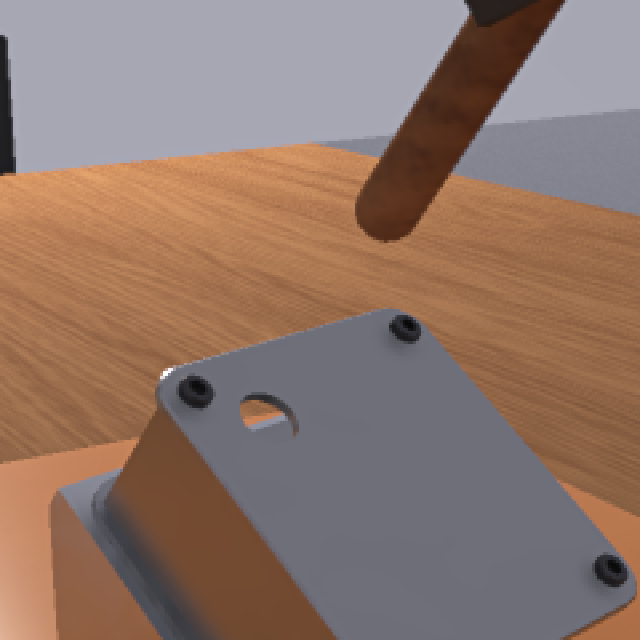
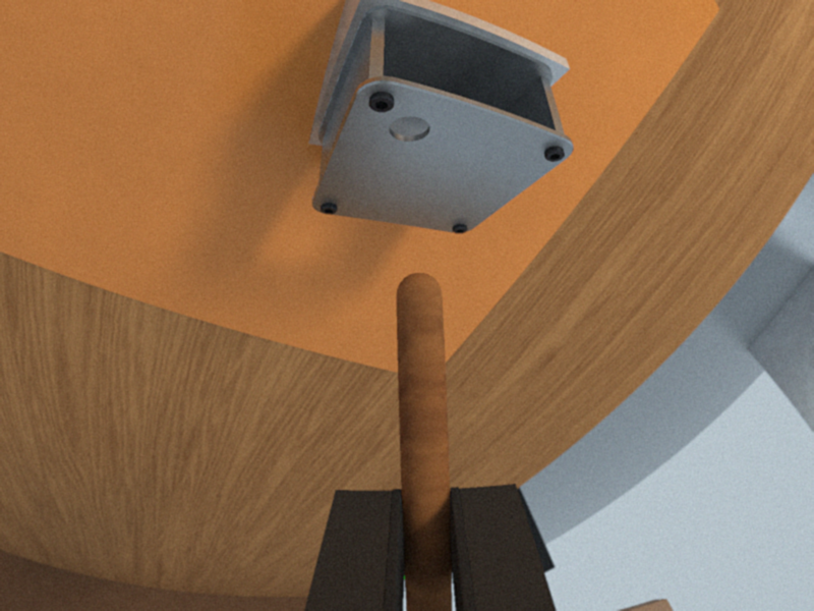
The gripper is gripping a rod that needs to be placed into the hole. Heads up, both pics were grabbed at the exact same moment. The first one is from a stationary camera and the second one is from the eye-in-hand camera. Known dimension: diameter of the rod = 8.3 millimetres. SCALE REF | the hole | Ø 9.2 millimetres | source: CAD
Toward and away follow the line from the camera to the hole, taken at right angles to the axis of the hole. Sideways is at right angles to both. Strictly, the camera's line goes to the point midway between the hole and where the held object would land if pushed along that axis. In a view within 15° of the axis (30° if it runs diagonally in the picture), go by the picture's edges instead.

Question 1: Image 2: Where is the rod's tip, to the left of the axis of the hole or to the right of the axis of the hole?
Right
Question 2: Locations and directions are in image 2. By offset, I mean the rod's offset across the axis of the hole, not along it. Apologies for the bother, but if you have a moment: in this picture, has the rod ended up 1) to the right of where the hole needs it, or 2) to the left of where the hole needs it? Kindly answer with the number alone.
1
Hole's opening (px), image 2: (409, 129)
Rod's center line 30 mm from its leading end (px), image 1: (492, 46)
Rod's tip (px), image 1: (372, 231)
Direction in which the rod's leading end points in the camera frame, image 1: [-0.39, 0.64, 0.66]
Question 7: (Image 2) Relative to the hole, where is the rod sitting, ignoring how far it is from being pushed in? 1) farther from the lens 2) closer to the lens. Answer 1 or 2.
2
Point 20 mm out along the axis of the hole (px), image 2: (411, 206)
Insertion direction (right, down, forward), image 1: [-0.39, 0.64, 0.66]
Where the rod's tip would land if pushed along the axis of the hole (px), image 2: (413, 123)
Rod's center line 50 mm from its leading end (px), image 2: (427, 549)
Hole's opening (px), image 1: (269, 417)
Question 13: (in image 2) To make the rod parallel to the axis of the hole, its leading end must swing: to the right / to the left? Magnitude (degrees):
0°
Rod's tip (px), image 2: (418, 274)
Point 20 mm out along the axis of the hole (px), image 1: (330, 323)
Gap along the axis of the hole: 35 mm
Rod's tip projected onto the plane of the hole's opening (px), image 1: (260, 406)
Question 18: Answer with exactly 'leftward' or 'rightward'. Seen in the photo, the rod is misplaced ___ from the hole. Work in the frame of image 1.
leftward
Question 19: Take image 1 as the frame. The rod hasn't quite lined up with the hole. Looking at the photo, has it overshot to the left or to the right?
It has overshot to the left.
